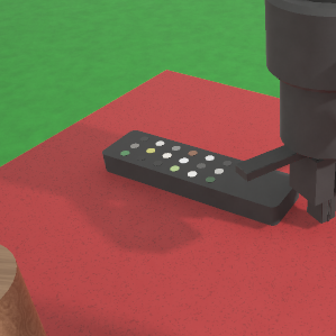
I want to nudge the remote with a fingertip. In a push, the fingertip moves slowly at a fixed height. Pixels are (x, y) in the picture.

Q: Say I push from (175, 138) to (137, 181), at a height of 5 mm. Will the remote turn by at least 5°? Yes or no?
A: Yes
